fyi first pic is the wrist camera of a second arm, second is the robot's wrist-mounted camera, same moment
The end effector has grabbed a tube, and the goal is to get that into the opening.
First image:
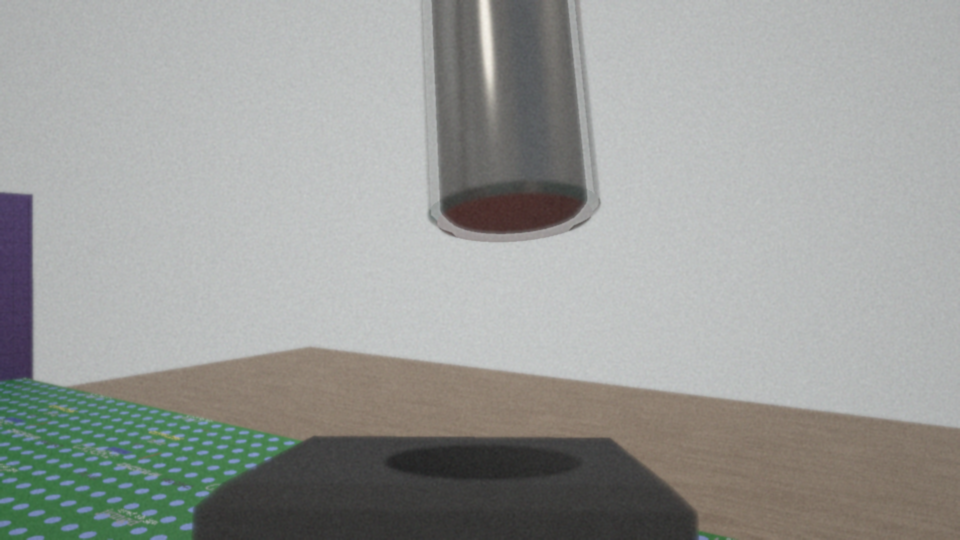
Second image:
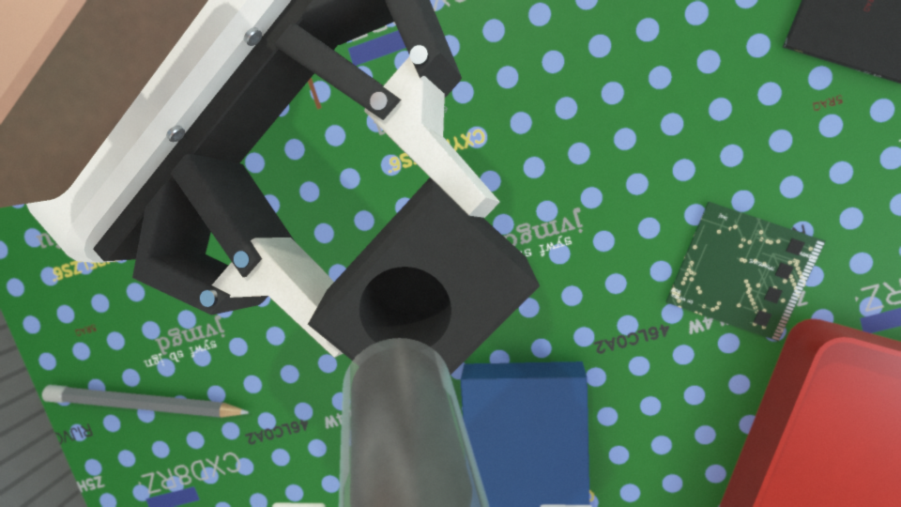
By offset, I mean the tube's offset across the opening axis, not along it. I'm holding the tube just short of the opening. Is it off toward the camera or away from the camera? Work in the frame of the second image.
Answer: It's off away from the camera.
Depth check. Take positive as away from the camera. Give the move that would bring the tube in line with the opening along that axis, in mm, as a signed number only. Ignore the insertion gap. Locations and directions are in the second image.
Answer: -5
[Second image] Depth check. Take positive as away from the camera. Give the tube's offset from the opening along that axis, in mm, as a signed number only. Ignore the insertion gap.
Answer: +5
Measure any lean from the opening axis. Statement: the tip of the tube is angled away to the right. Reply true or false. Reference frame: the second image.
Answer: false
